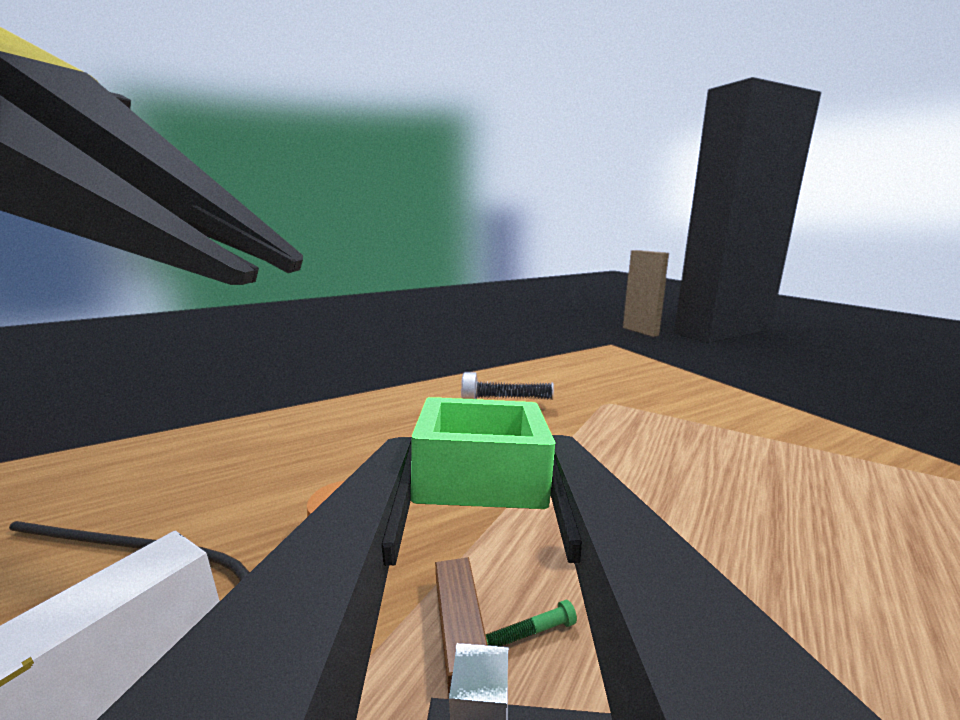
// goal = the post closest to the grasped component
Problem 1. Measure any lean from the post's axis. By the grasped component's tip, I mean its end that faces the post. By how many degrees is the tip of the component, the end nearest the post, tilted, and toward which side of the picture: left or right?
4° to the left
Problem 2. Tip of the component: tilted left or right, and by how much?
Left by 4°
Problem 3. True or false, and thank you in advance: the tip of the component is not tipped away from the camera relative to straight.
True
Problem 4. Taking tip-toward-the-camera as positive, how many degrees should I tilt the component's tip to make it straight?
-7 degrees
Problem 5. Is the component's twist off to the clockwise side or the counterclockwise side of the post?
counterclockwise
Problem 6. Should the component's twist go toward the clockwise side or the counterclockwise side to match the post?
clockwise
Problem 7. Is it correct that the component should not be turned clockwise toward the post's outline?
No
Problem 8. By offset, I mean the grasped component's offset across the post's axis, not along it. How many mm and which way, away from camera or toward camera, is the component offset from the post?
17.6 mm away from the camera.
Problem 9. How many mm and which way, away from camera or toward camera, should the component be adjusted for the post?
17.6 mm toward the camera.
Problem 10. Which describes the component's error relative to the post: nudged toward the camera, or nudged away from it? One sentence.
It's nudged away from the camera.
